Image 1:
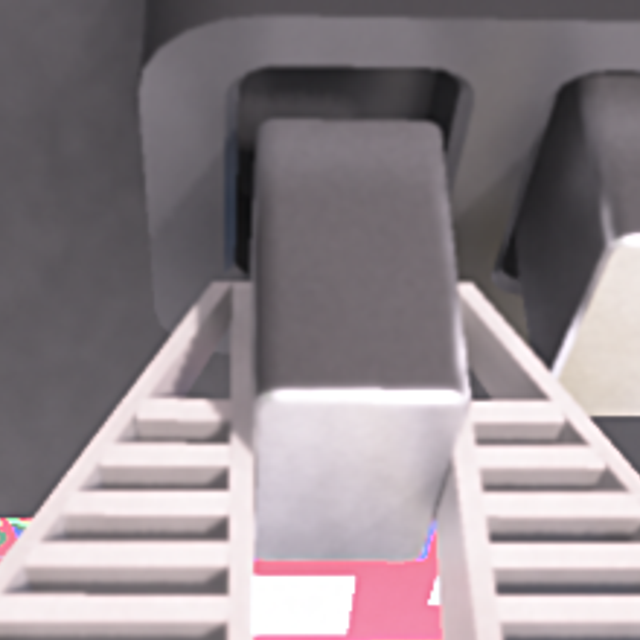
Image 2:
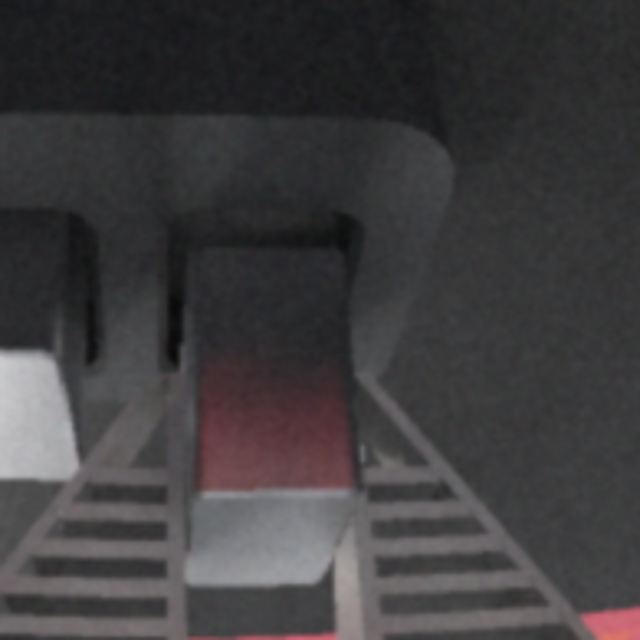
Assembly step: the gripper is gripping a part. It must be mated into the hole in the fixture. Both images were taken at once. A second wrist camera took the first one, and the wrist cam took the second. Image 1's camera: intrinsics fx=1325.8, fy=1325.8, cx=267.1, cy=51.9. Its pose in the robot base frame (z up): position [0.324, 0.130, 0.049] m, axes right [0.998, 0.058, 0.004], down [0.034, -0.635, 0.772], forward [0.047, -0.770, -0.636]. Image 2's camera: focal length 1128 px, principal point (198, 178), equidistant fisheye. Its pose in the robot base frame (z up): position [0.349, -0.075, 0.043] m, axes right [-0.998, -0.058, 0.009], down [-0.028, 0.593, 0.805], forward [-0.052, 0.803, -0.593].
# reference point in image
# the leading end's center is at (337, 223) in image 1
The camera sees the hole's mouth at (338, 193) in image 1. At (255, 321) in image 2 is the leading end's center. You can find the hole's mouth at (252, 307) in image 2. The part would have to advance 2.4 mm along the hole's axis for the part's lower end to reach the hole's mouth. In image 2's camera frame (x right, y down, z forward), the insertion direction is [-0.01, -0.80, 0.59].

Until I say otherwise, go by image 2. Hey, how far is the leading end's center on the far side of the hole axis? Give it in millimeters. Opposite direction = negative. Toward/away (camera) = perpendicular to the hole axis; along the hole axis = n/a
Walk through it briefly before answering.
Image 2: leading end at (255, 321), hole at (252, 307)
Image 1: leading end at (337, 223), hole at (338, 193)
Let g be the gap along the axis, d the offset away from image 2's camera, and s the offset to the right in image 2
s ≈ 0.2 mm
In image 2 it looks 1.5 mm out along the axis: 0.87 g + 0.5 d = 1.5
In image 1 it looks 2.7 mm out along the axis: 0.84 g - 0.55 d = 2.7
Solving: g = 2.4 mm, d = -1.2 mm
So: -1.2

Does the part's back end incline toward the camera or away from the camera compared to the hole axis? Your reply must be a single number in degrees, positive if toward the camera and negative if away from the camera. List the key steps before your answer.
If it were straight, the part would be seen about 61° from end-on
It's seen about 63° from end-on
Its back end leans 63 - 61 = 2° away from the camera, so its leading end points toward the camera
So: -2

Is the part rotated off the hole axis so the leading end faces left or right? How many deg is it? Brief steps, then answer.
Leading end at (255, 321)
20 mm back along its center line: (262, 501)
If it were straight, that would be at (262, 500)
The difference has a component of 0.1 px right
At about 10.25 px/mm, that's 0.1 / 10.25 = 0.0 mm
Its back end leans asin(0.0 / 20) = 0° that way
So: 0°

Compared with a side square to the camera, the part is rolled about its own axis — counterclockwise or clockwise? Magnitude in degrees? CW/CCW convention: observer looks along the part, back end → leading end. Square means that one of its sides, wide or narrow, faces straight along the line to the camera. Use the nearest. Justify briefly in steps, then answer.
Across its leading end, its midline runs from (187, 321) to (321, 321)
Square to the camera, that would run from (188, 324) to (322, 318)
So it's rolled about 5° clockwise
So: clockwise, 5°
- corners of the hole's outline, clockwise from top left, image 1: (238, 72), (467, 76), (417, 289), (234, 287)
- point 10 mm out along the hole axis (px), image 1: (342, 291)
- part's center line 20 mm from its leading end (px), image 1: (346, 434)
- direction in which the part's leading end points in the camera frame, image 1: [0.00, -0.75, 0.66]
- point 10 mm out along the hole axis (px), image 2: (255, 391)
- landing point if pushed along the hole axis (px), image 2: (254, 301)
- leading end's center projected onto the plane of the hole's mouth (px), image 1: (336, 200)
